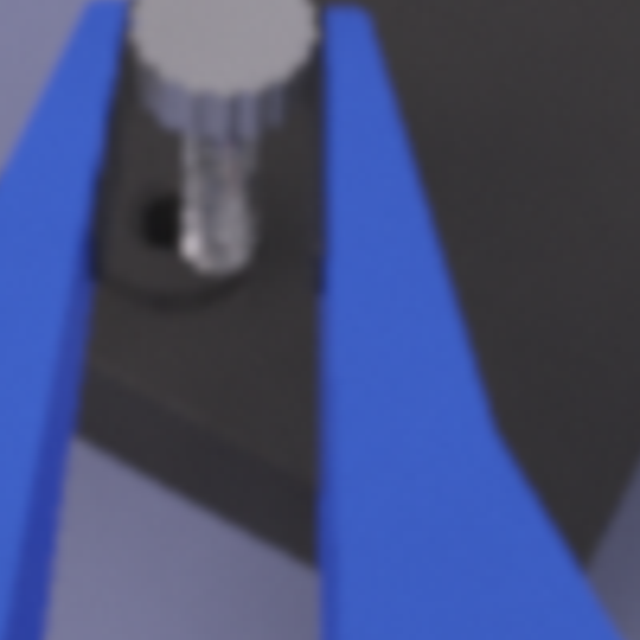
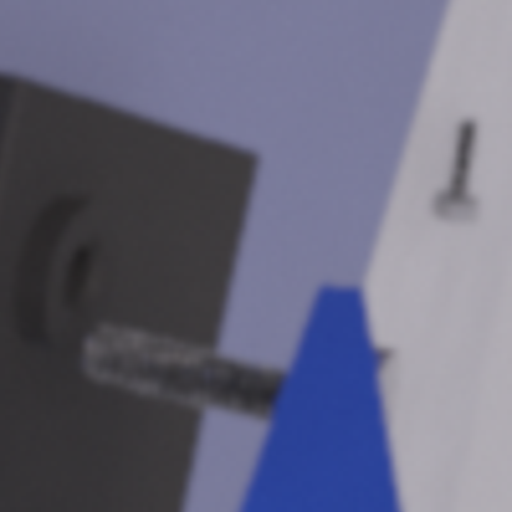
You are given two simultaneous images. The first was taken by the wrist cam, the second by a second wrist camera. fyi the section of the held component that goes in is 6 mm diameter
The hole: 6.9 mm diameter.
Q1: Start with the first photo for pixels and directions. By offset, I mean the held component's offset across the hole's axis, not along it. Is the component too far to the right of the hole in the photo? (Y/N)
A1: Y

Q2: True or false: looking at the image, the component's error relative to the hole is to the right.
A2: True

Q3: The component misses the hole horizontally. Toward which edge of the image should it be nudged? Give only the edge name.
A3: left

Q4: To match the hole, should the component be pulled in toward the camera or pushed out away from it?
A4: Pushed out

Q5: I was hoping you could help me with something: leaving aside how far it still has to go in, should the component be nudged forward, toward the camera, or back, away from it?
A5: back
